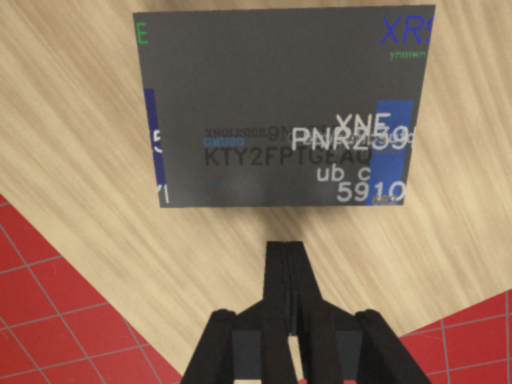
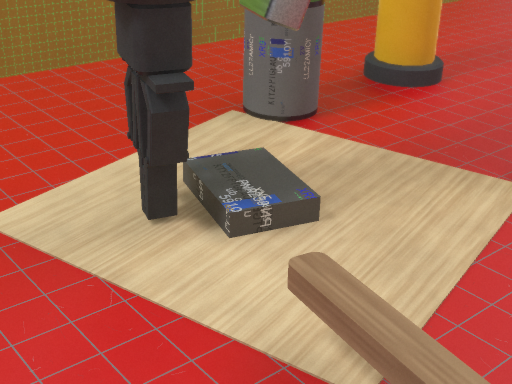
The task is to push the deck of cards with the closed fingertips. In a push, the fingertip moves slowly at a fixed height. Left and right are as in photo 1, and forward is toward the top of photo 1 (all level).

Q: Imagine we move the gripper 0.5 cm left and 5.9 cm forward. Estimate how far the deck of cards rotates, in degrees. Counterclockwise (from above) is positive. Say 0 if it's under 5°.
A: 0

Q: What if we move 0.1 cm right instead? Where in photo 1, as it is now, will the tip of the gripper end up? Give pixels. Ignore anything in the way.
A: (286, 259)

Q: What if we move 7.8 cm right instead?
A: (452, 261)
